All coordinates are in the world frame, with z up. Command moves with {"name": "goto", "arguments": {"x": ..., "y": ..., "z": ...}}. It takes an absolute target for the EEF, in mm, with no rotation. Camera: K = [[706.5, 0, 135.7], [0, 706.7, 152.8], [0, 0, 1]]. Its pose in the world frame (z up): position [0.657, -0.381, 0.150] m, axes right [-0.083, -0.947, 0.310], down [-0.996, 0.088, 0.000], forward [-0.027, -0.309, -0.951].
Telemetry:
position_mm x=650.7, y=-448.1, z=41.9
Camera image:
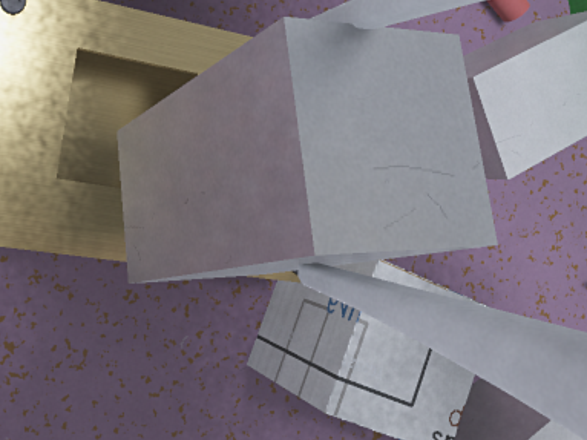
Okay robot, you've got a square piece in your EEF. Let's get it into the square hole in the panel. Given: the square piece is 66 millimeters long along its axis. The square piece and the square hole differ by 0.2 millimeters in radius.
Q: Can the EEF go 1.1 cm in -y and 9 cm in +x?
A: {"name": "goto", "arguments": {"x": 740.7, "y": -459.1, "z": 41.9}}
